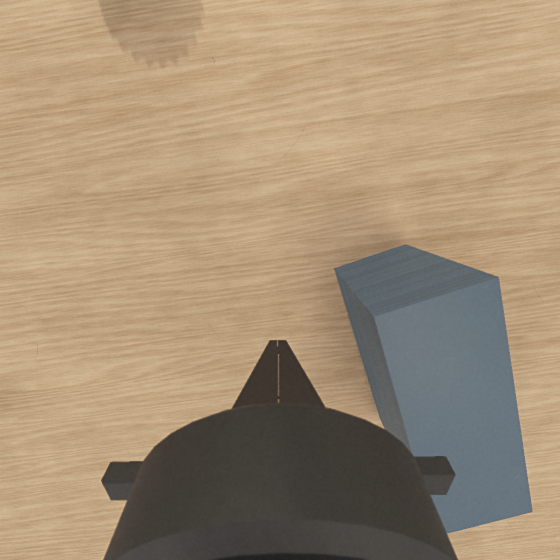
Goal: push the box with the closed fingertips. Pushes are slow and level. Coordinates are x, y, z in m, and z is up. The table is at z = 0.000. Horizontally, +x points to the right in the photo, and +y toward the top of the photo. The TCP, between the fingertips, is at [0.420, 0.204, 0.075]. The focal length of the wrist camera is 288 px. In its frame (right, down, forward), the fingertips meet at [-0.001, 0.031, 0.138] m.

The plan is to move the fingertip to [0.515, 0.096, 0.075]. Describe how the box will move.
It slides, and turns counterclockwise by about 10° (seen from above).
